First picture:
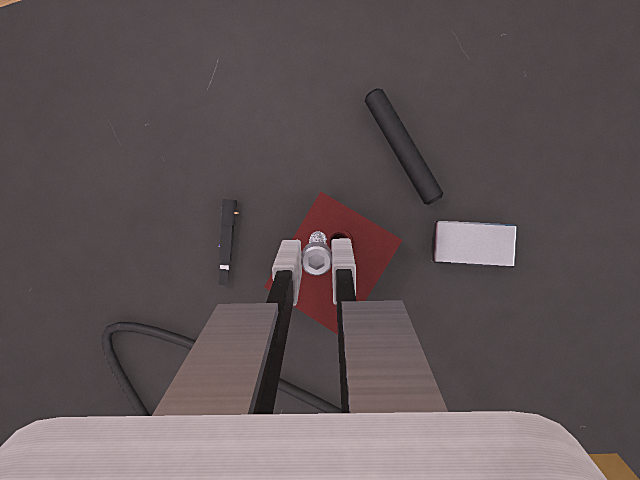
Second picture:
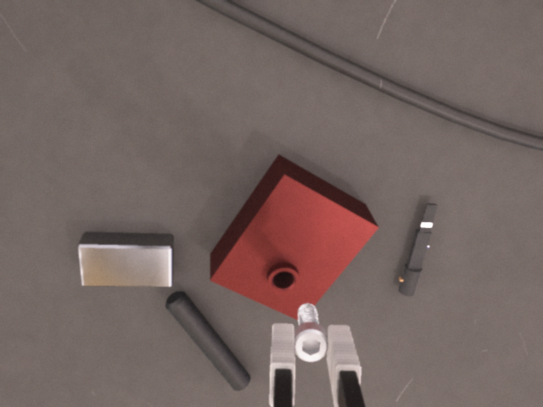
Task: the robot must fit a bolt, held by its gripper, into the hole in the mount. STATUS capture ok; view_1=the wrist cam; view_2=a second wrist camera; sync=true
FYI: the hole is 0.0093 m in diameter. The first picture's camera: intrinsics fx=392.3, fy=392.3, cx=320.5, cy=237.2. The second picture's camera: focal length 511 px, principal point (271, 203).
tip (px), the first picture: (318, 239)
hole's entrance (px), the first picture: (338, 242)
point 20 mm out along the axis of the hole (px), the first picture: (334, 243)
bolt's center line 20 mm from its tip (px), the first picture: (317, 252)
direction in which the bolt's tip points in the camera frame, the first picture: [0.02, -0.29, 0.96]
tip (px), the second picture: (307, 312)
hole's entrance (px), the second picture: (283, 281)
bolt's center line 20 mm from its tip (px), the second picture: (309, 333)
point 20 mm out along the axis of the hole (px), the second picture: (289, 310)
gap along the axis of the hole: 19 mm
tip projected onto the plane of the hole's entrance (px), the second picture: (300, 284)
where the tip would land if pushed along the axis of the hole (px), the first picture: (323, 238)

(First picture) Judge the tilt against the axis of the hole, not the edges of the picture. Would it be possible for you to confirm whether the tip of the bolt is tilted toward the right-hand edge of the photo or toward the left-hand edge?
It is tilted toward the left-hand edge.

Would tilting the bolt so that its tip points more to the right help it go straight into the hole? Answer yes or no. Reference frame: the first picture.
yes

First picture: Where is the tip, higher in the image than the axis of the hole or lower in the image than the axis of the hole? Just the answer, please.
higher

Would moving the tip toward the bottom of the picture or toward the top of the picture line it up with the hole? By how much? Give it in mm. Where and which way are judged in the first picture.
2 mm down

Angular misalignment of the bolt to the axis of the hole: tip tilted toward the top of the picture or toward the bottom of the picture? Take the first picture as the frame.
up

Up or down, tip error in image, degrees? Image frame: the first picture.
Up 17°
